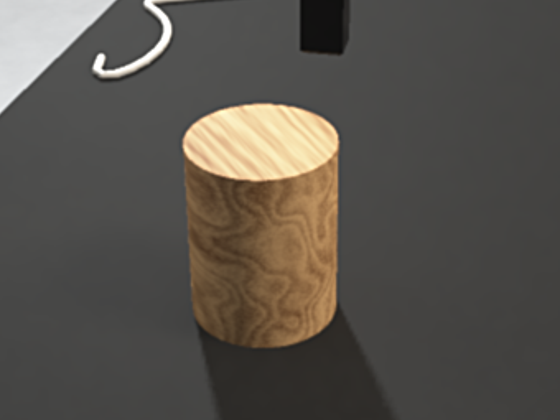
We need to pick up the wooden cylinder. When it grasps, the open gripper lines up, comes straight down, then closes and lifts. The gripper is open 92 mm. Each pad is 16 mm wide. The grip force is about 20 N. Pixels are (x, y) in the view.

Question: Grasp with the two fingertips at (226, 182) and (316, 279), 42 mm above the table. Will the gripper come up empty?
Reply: No
